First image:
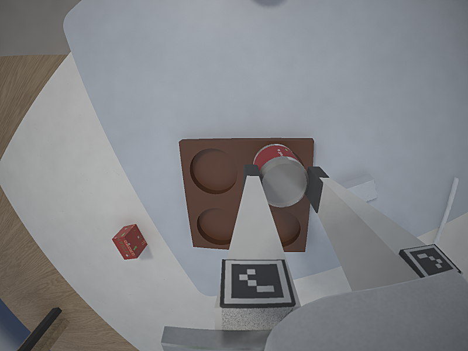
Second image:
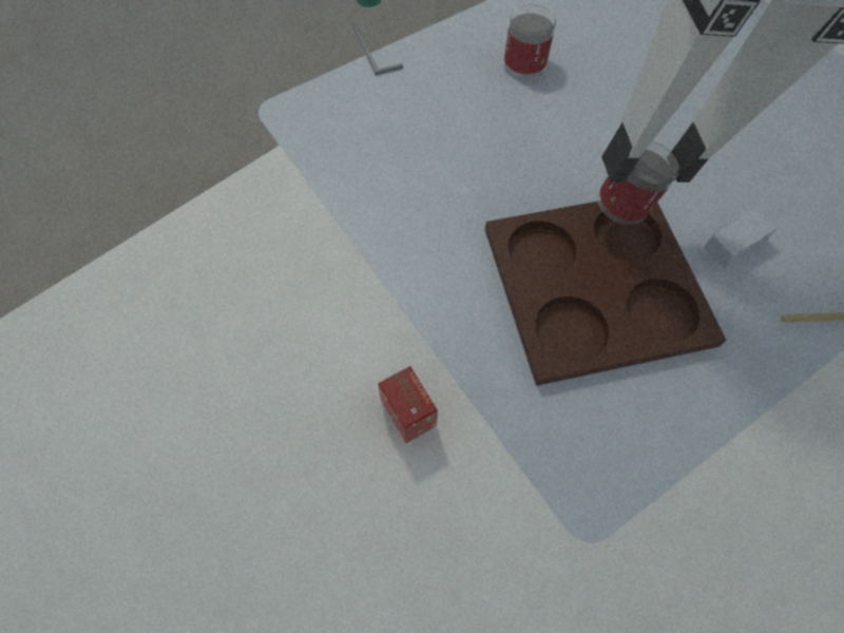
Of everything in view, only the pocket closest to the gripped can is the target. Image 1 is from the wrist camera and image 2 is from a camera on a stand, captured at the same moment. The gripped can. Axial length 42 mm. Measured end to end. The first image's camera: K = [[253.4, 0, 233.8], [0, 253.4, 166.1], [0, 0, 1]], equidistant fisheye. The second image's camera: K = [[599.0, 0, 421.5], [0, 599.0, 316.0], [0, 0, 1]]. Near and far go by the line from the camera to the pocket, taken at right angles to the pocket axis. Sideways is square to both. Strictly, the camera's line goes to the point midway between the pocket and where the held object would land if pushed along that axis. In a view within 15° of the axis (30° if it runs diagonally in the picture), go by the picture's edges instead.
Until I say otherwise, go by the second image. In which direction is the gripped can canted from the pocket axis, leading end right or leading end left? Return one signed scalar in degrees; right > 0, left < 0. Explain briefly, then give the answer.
Leading end at (620, 205)
30 mm back along its center line: (643, 173)
If it were straight, that would be at (635, 174)
The difference has a component of 6.7 px right
At about 1.72 px/mm, that's 6.7 / 1.72 = 3.9 mm
Its rear end leans asin(3.9 / 30) = 7° that way, so its leading end points left
Answer: -7

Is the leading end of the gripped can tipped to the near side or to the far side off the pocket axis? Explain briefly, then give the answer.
Leading end at (620, 205)
30 mm back along its center line: (643, 173)
If it were straight, that would be at (635, 174)
The difference has a component of 4.0 px to the far side
At about 1.28 px/mm, that's 4.0 / 1.28 = 3.1 mm
Its rear end leans asin(3.1 / 30) = 6° that way, so its leading end points to the near side
Answer: near side

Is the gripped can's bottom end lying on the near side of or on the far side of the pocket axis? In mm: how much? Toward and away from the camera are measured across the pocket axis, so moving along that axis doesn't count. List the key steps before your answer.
The second image: leading end at (620, 205), pocket at (627, 232)
The first image: leading end at (274, 164), pocket at (279, 172)
Let g be the gap along the axis, d the offset away from the second image's camera, and s the offset to the right in the second image
s ≈ -11.5 mm
In the second image it looks 13.5 mm out along the axis: 0.63 g + 0.77 d + 0.02 s = 13.5
In the first image it looks -7.0 mm out along the axis: 0.36 g - 0.68 d + 0.65 s = -7.0
Solving: g = 13.8 mm, d = 6.6 mm
Answer: 6.6 mm to the far side
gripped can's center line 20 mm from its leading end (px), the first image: (278, 173)
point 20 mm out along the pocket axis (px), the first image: (279, 181)
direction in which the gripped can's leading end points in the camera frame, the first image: [-0.01, -0.34, 0.94]
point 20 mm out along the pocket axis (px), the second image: (637, 213)
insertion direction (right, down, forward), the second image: [0.00, 0.46, 0.89]
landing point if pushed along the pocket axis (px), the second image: (614, 218)
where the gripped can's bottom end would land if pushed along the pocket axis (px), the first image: (274, 158)

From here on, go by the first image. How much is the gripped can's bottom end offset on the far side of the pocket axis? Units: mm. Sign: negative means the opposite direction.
-12.6

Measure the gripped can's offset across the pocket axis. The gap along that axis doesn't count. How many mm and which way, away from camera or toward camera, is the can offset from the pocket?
12.6 mm toward the camera.
